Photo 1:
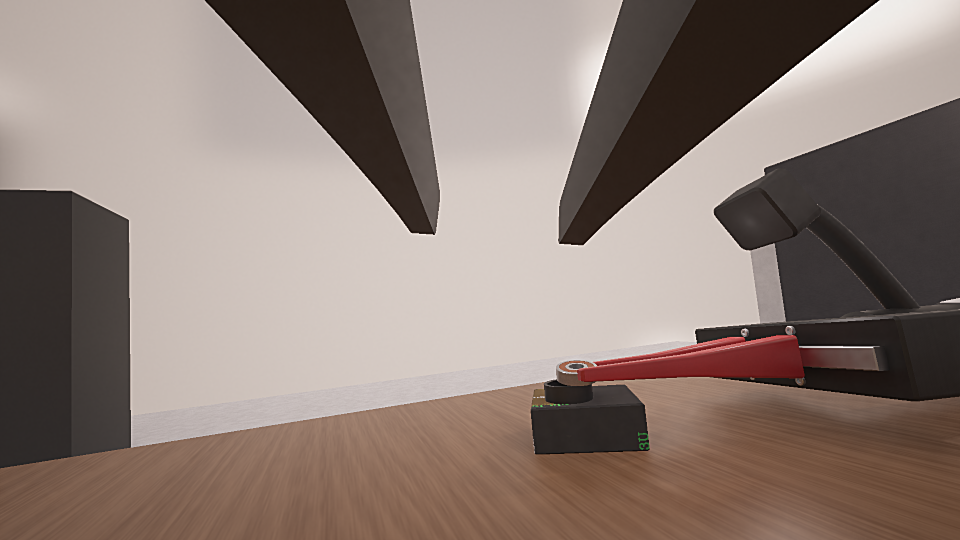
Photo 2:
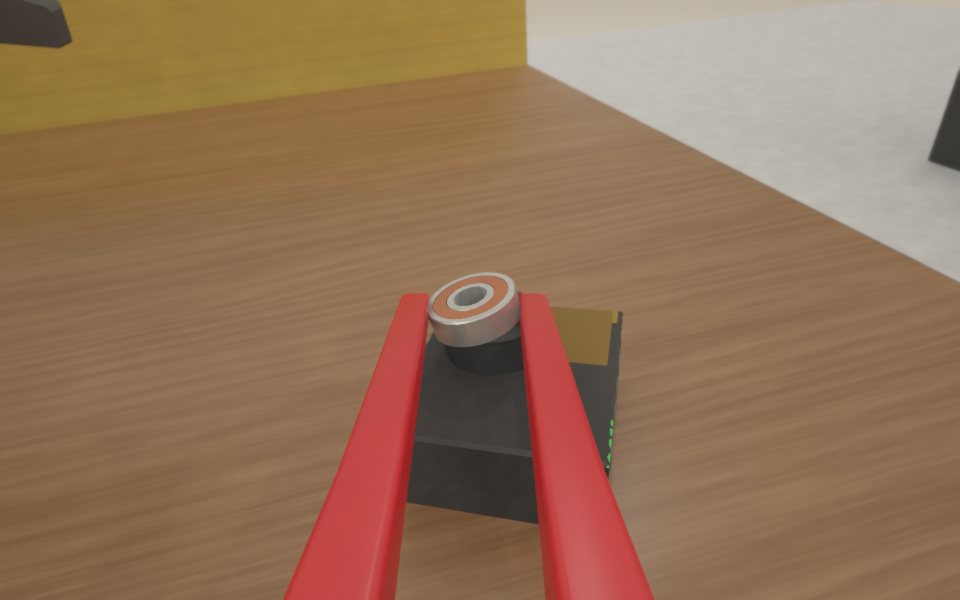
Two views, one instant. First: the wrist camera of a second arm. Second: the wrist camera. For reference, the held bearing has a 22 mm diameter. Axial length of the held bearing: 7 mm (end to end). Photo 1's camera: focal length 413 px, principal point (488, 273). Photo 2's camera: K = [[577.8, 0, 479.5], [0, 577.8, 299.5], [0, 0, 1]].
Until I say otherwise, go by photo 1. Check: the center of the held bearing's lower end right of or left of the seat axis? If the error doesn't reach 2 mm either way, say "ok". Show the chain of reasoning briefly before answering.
Lower end at (577, 378), seat at (567, 382)
Gap along the axis ≈ 2.3 mm
Pushed straight in, it lands at (577, 382)
Its miss has a component of 10.0 px right
Scale that way ≈ 1.88 px/mm
Offset = 10.0 / 1.88 = 5.3 mm
Final answer: Right
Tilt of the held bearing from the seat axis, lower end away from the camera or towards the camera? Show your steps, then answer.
If it were straight, the held bearing would be seen about 80° from end-on
It's seen about 69° from end-on
Its back end leans 80 - 69 = 11° towards the camera, so its lower end points away from the camera
Final answer: Away
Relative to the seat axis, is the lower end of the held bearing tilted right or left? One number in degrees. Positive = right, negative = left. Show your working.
Lower end at (577, 378)
10 mm back along its center line: (576, 360)
If it were straight, that would be at (575, 359)
The difference has a component of 0.7 px right
At about 1.89 px/mm, that's 0.7 / 1.89 = 0.4 mm
Its back end leans asin(0.4 / 10) = 2° that way, so its lower end points left
Final answer: -2
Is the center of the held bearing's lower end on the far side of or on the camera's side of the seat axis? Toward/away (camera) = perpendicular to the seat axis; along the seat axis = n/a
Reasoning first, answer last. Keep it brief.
Photo 1: lower end at (577, 378), seat at (567, 382)
Photo 2: lower end at (477, 319), seat at (492, 315)
Let g be the gap along the axis, d the offset away from photo 1's camera, and s the offset to the right in photo 1
s ≈ 5.3 mm
In photo 1 it looks 1.8 mm out along the axis: 0.98 g + 0.18 d = 1.8
In photo 2 it looks -3.7 mm across the axis (right is positive): 0.95 d - 0.31 s = -3.7
Solving: g = 2.2 mm, d = -2.2 mm
Final answer: Camera's side
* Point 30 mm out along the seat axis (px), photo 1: (562, 327)
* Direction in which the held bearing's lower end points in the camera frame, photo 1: [0.08, 0.99, 0.11]
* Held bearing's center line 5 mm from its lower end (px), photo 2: (472, 302)
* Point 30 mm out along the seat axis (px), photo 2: (484, 204)
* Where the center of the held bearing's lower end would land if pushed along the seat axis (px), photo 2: (478, 326)
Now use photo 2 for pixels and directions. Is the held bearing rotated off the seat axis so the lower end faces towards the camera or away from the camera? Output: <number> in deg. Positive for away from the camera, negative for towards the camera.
-2
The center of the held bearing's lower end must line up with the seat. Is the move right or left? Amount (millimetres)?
Right, 3.8 mm
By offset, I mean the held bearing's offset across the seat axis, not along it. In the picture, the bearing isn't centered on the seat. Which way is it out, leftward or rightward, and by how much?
Leftward, 3.8 mm
